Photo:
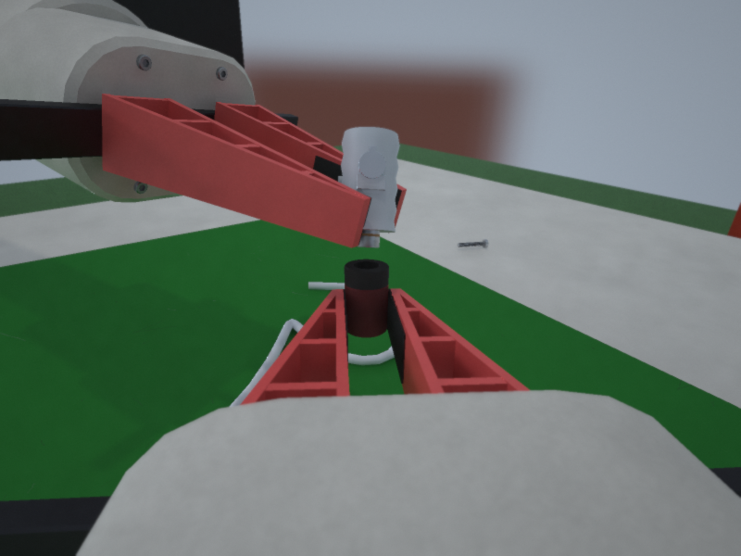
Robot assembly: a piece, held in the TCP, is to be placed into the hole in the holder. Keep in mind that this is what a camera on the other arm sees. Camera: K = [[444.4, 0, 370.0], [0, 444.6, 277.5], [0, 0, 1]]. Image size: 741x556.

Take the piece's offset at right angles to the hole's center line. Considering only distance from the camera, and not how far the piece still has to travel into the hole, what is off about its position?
It is too close to the camera

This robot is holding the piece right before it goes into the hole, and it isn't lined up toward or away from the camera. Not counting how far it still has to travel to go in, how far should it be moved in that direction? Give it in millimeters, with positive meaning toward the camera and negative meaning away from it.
-8 mm

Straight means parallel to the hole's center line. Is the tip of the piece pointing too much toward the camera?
Yes

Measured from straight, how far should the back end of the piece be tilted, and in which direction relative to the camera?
16°, toward the camera

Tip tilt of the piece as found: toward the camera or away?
As found, the tip is tilted 16° toward the camera.

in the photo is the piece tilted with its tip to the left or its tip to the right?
left

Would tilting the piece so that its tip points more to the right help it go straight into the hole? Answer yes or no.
yes

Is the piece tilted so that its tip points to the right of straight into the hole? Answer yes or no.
no
